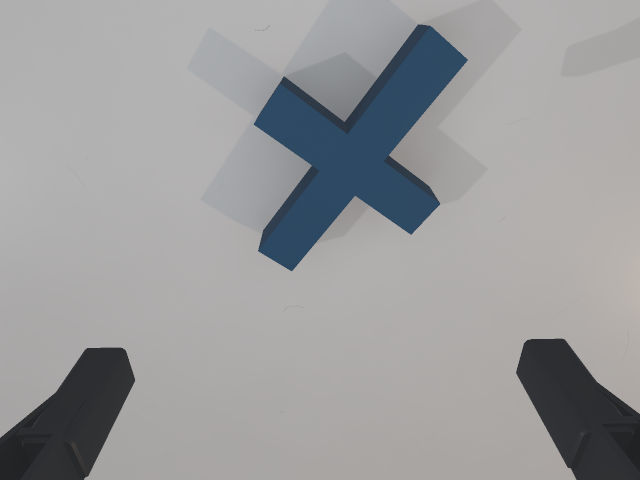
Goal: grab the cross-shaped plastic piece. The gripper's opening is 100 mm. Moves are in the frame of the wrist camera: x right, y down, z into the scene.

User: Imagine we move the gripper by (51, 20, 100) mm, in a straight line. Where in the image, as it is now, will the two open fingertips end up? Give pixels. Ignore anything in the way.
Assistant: (324, 344) and (526, 340)

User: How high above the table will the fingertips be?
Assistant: 57 mm

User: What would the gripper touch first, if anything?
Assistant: Nothing
